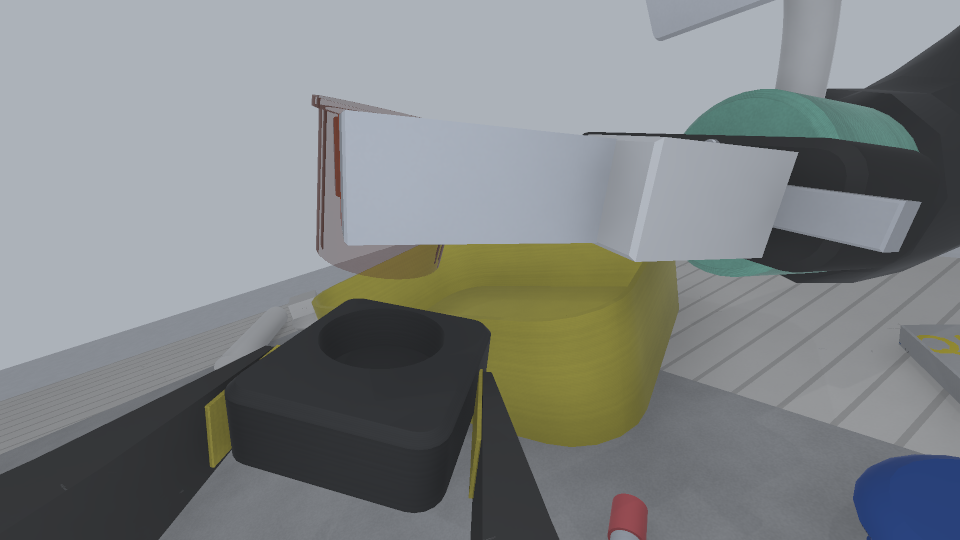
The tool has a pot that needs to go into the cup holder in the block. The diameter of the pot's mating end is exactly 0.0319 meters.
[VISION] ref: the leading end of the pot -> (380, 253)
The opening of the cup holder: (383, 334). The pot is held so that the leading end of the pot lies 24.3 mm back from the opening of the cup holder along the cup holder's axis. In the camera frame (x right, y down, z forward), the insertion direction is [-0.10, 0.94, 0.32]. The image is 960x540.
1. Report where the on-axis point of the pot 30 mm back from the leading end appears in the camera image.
(397, 137)
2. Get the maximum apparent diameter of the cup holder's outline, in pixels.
127 px
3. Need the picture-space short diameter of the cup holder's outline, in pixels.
60 px
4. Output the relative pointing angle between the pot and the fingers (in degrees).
84 degrees
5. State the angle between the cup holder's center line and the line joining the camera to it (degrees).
62 degrees
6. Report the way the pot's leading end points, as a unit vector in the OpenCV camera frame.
[-0.22, 0.90, 0.36]
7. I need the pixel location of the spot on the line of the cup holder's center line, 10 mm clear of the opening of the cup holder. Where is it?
(384, 302)
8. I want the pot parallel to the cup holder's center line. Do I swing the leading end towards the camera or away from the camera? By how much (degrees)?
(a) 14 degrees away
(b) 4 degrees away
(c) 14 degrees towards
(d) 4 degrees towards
d
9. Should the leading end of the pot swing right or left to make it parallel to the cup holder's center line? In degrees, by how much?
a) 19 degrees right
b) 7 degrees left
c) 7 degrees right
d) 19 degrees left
c
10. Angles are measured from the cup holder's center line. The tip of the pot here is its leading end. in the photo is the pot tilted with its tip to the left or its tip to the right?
left
